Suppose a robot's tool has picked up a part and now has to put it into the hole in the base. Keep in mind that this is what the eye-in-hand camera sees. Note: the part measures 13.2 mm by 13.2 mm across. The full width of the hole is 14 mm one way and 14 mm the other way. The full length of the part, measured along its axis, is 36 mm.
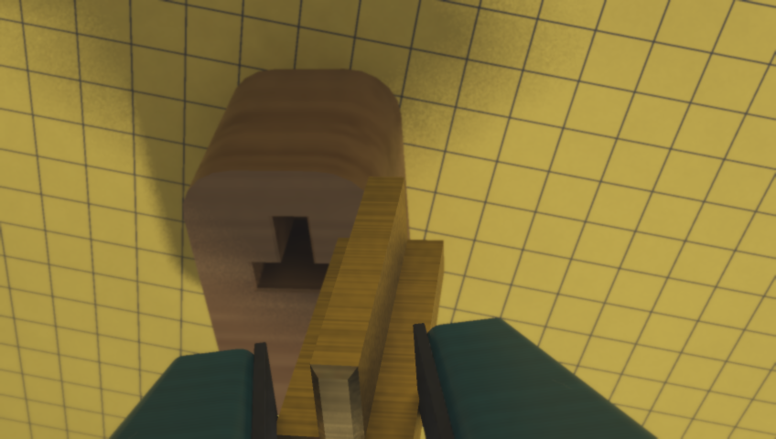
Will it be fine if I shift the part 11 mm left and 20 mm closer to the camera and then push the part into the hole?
Not yet. That move goes the wrong way. Tilt the part's rear end 2.7 degrees right and 6.8 degrees farther from the camera, pivoting on its tip. Shift the part 11 mm left and 20 mm farther from the camera. Then guide it straight in.
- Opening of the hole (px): (295,255)
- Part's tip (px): (390,220)
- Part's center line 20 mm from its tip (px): (365,318)
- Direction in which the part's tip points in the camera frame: [0.13, -0.52, 0.85]
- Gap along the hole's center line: 11 mm
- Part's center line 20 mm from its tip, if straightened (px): (369,336)
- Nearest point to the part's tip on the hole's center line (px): (279,309)
